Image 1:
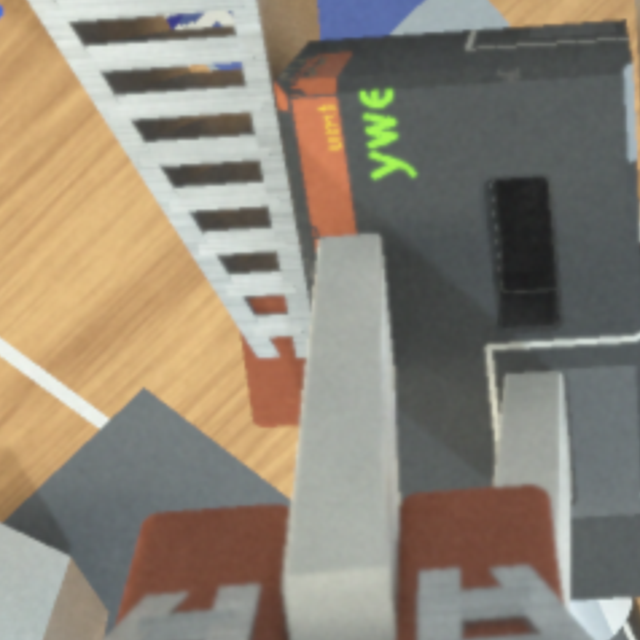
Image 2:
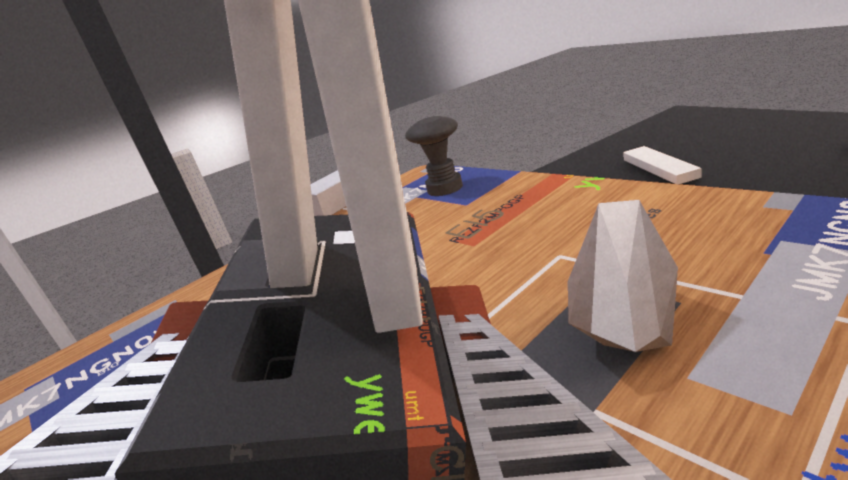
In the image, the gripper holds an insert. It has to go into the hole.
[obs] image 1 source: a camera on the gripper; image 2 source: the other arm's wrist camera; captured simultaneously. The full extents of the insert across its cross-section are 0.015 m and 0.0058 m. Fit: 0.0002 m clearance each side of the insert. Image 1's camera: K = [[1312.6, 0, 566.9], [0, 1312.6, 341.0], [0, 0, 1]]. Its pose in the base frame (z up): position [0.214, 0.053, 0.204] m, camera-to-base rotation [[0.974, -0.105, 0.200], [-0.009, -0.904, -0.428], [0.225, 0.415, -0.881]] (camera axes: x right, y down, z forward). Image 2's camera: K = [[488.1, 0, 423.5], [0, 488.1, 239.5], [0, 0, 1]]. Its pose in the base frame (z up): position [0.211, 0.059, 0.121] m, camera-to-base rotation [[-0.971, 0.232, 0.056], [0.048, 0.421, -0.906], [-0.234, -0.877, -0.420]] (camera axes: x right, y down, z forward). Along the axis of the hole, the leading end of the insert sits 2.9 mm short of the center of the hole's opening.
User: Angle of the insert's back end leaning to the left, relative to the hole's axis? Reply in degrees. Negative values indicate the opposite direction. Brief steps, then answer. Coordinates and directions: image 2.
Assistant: Tip at [397, 295]
30 mm back along its center line: [350, 59]
If it were straight, that would be at [390, 55]
The difference has a component of 39.9 px to the left
At about 9.38 px/mm, that's 39.9 / 9.38 = 4.3 mm
Its back end leans asin(4.3 / 30) = 8° that way, so its tip points to the right
So: 8
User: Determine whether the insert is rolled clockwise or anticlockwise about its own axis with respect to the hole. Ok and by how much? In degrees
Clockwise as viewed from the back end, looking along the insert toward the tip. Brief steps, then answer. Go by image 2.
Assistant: Across its tip, its midline runs from [376, 299] to [419, 292]
Matched to the hole, that would run from [376, 299] to [419, 291]
So it's rolled about 2° clockwise
So: clockwise, 2°
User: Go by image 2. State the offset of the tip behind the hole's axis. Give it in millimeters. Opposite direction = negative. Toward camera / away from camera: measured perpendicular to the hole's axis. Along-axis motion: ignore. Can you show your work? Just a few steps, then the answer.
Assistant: Image 2: tip at [397, 295], hole at [274, 336]
Image 1: tip at [357, 309], hole at [521, 255]
Let g be the gap along the axis, d the offset away from image 2's camera, and s the offset to the right in image 2
s ≈ 16.2 mm
In image 2 it looks 1.9 mm out along the axis: 0.82 g + 0.56 d - 0.08 s = 1.9
In image 1 it looks 6.7 mm out along the axis: 0.37 g + 0.89 d + 0.26 s = 6.7
Solving: g = 2.8 mm, d = 1.6 mm
So: 1.6
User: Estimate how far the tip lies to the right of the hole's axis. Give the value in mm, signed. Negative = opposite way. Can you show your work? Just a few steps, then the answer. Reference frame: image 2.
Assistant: Tip at [397, 295], hole at [274, 336]
Gap along the axis ≈ 2.9 mm
Pushed straight in, it lands at [398, 314]
Its miss has a component of 125.7 px to the right
Scale that way ≈ 7.77 px/mm
Offset = 125.7 / 7.77 = 16.2 mm
So: 16.2
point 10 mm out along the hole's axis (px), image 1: [517, 296]
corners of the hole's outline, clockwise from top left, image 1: [482, 181], [547, 177], [559, 326], [496, 330]
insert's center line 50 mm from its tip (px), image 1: [350, 623]
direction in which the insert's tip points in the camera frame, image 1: [-0.14, -0.40, 0.90]
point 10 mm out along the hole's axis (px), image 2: [262, 267]
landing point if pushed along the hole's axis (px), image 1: [361, 297]
